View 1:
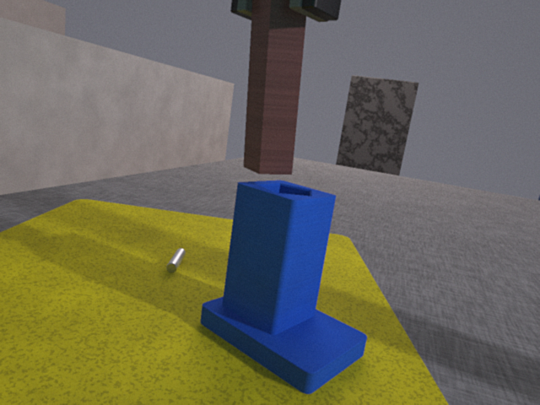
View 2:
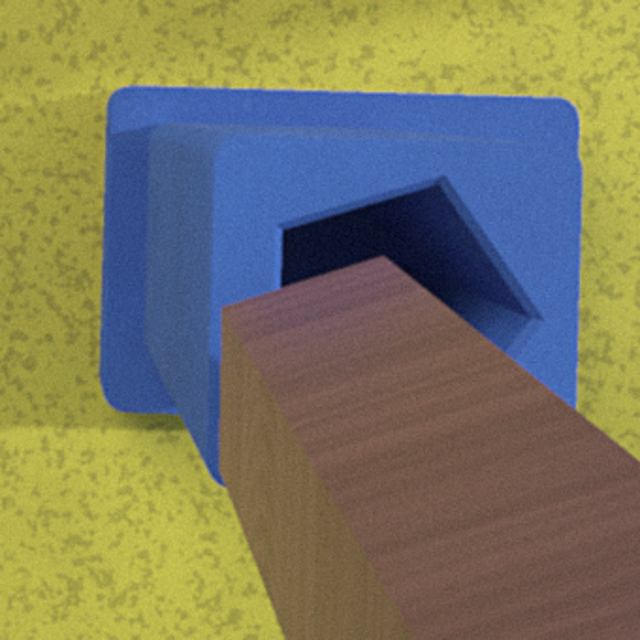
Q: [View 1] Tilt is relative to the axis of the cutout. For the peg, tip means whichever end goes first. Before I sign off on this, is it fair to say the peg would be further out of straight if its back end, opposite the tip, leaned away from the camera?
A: No
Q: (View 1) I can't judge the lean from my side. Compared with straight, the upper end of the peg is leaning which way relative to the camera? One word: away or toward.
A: toward
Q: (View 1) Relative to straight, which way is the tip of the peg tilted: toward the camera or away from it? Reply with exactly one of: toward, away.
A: away
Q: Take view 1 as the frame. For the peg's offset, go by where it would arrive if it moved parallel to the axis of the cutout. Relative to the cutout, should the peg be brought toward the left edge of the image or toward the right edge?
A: It should be brought toward the right edge.
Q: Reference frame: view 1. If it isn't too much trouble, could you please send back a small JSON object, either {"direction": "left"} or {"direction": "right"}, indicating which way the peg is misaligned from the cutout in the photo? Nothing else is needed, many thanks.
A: {"direction": "left"}
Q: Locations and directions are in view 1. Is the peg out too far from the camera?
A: Yes
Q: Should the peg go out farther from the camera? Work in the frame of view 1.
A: No
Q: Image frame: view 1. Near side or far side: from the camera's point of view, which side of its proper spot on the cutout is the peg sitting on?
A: Far side
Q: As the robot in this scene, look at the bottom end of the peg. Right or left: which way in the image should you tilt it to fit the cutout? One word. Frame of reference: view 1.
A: left
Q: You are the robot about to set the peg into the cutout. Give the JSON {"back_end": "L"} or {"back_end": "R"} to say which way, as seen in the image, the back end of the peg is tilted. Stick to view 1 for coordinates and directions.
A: {"back_end": "L"}
